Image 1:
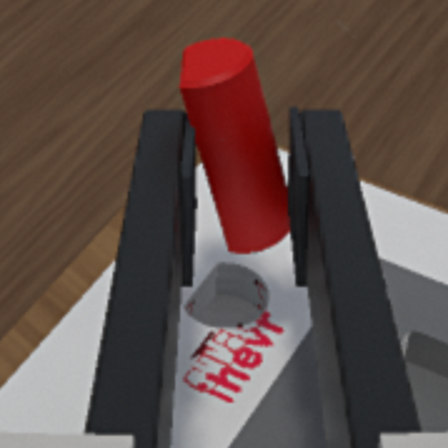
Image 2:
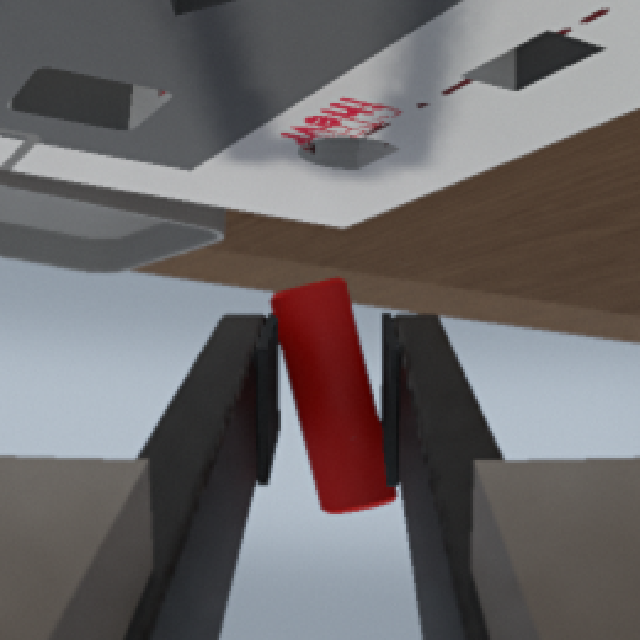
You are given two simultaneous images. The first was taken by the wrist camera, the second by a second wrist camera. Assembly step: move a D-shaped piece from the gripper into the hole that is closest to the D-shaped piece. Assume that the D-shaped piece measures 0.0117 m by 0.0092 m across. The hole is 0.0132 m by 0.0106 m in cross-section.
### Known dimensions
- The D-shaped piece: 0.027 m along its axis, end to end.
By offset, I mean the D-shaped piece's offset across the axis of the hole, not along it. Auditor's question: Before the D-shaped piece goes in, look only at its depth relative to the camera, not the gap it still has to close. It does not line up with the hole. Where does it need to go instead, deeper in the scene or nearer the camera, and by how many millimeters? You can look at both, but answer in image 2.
Deeper in the scene, 3.8 mm
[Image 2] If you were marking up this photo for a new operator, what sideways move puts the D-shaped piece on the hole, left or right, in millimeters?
Right, 3.5 mm
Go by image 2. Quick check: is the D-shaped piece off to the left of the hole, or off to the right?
It's off to the left.
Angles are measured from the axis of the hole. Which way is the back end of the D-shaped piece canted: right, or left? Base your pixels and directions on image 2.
It's canted right.
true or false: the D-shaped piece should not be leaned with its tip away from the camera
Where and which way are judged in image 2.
false
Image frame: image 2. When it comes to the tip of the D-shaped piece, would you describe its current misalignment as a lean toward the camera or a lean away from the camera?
Toward
